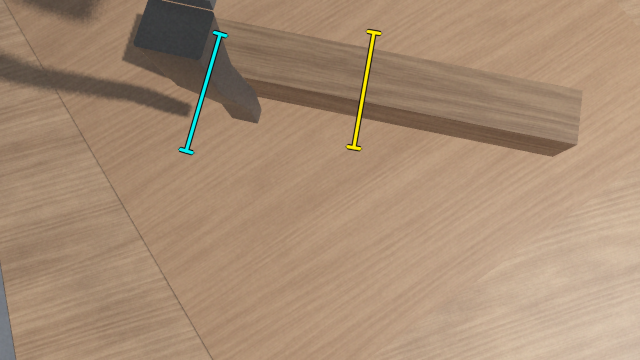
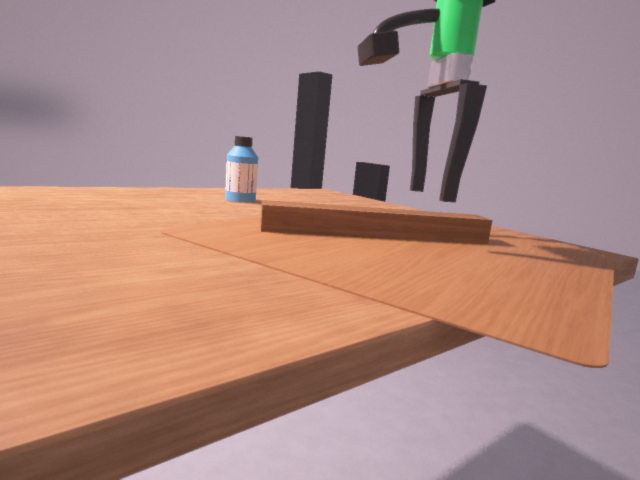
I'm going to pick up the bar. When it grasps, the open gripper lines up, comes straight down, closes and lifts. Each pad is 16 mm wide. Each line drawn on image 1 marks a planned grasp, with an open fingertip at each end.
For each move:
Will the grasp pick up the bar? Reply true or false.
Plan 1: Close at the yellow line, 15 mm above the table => true
